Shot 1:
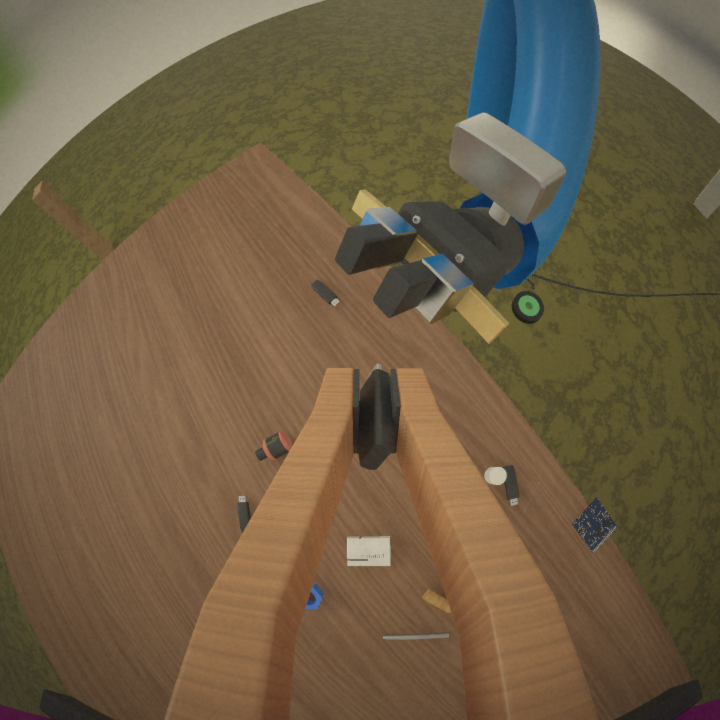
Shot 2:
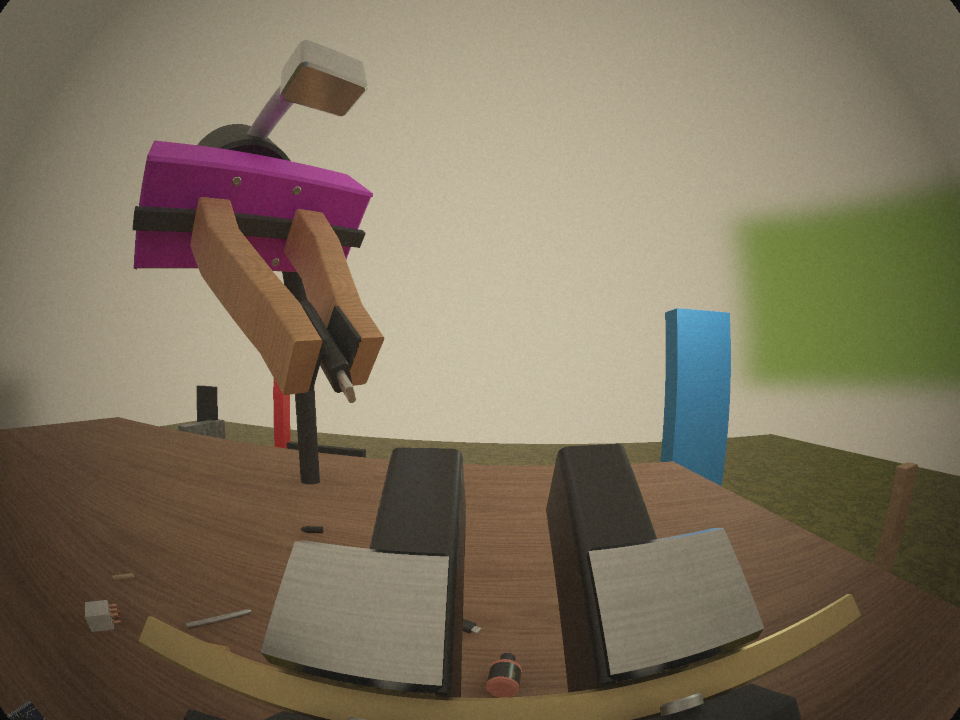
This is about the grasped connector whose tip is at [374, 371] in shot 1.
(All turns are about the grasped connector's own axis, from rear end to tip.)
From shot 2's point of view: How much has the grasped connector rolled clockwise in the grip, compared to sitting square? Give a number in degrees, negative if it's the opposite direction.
-27
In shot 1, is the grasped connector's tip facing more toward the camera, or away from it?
away
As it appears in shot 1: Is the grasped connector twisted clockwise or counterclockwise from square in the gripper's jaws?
clockwise
